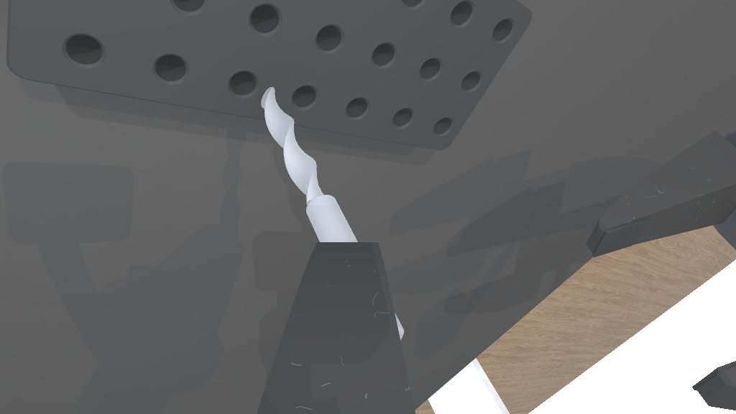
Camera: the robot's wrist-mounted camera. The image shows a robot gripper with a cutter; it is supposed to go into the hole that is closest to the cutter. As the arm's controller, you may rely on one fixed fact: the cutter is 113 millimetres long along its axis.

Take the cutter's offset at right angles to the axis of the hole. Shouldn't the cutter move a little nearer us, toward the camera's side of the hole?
Yes
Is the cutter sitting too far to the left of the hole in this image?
No
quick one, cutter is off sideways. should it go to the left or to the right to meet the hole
to the left
